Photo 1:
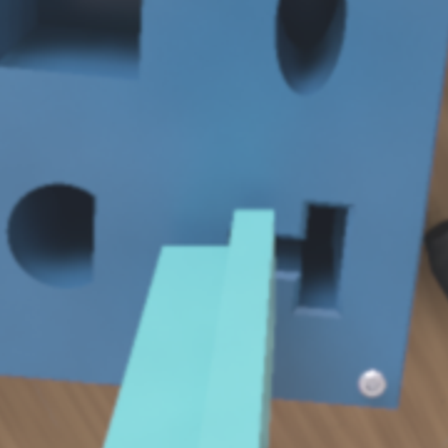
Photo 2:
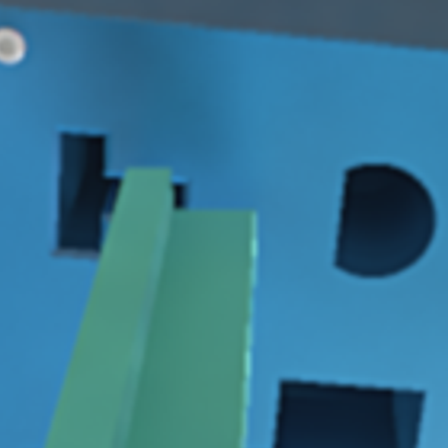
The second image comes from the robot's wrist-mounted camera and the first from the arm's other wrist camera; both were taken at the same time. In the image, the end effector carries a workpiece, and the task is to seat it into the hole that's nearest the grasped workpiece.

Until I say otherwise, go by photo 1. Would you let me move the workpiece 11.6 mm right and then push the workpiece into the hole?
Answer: Not yet. Twist the workpiece 5.5° clockwise, as seen from its rear end. Then make that move, and guide it straight in.
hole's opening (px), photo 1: (287, 257)
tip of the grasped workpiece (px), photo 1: (219, 261)
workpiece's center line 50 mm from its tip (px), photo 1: (196, 392)
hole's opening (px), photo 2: (120, 198)
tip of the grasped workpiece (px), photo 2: (193, 225)
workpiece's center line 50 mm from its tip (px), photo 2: (167, 383)
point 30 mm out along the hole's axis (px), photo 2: (96, 278)
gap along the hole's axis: 6.7 mm
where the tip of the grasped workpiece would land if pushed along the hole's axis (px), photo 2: (195, 209)
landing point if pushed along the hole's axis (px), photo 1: (221, 247)
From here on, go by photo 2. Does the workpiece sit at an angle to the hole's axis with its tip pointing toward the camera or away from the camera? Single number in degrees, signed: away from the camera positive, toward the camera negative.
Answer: 0.0
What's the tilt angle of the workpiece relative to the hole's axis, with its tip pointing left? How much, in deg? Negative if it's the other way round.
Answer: 0.0
